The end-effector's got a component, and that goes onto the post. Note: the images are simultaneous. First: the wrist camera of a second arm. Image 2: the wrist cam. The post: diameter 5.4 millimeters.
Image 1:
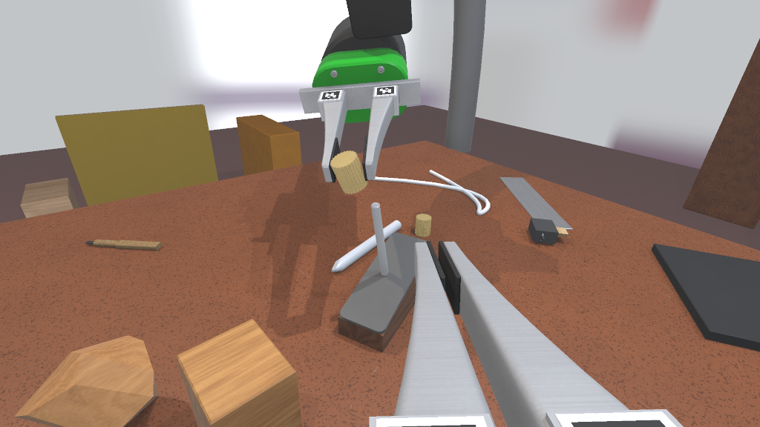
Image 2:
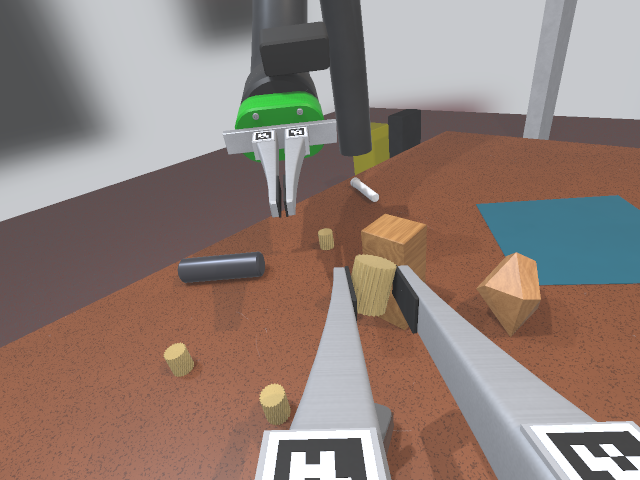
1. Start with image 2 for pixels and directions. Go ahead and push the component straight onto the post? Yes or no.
No. Tilt the component's tail end 12° to the left and 3° nearer to the camera, pivoting on its leading end. Shift the component 9.7 mm to the left and 1.2 mm nearer to the camera. Then push it straight on.
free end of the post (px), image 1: (375, 204)
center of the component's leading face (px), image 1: (355, 185)
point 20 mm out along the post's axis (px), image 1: (371, 177)
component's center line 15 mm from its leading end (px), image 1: (345, 164)
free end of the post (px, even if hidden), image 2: (340, 342)
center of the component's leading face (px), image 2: (365, 306)
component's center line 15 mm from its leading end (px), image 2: (373, 270)
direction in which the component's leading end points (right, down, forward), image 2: [-0.18, 0.95, 0.26]
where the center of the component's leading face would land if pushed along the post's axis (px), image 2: (364, 341)
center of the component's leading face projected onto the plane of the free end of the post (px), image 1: (359, 205)
